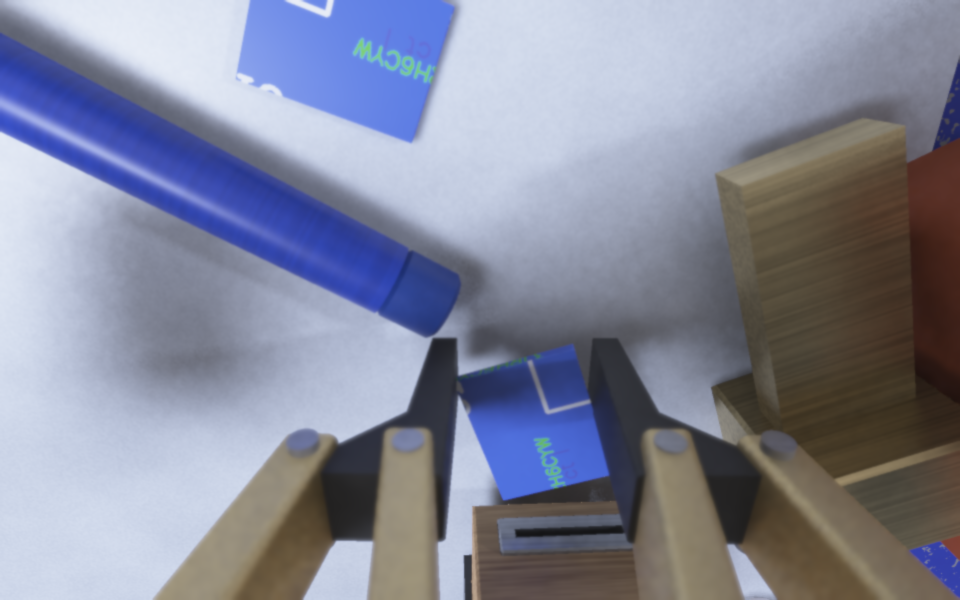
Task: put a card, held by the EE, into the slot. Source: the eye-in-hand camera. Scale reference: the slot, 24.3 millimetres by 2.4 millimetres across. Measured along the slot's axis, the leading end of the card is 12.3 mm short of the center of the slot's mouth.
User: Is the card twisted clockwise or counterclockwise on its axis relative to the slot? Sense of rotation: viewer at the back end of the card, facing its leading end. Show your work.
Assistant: Across its leading end, its midline runs from x=503, y=497 to x=612, y=471
Matched to the slot, that would run from x=503, y=500 to x=610, y=468
So it's rolled about 4° clockwise
Final answer: Clockwise
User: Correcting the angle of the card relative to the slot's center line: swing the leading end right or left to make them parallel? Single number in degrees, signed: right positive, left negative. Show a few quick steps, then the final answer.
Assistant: Leading end at x=556, y=484
30 mm back along its center line: x=515, y=371
If it were straight, that would be at x=567, y=364
The difference has a component of 50.8 px left
At about 5.23 px/mm, that's 50.8 / 5.23 = 9.7 mm
Its back end leans asin(9.7 / 30) = 19° that way, so its leading end points right
Final answer: -19
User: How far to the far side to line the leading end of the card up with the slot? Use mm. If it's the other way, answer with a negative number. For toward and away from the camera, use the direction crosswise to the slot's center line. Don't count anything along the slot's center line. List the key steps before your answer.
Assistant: Leading end at x=556, y=484, slot at x=569, y=531
Gap along the axis ≈ 12.3 mm
Pushed straight in, it lands at x=553, y=526
Its miss has a component of 1.7 px to the far side
Scale that way ≈ 3.5 px/mm
Offset = 1.7 / 3.5 = 0.5 mm
Final answer: -0.5
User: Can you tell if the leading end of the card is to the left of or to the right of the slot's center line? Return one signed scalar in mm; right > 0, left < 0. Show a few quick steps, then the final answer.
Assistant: Leading end at x=556, y=484, slot at x=569, y=531
Gap along the axis ≈ 12.3 mm
Pushed straight in, it lands at x=553, y=526
Its miss has a component of 16.8 px left
Scale that way ≈ 4.58 px/mm
Offset = 16.8 / 4.58 = 3.7 mm
Final answer: -3.7
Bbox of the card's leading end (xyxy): [503, 468, 612, 500]
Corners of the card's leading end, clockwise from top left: x=503, y=493, x=611, y=468, x=612, y=475, x=503, y=500
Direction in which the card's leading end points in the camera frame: [0.32, 0.86, 0.40]
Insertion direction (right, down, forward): [-0.01, 0.91, 0.42]
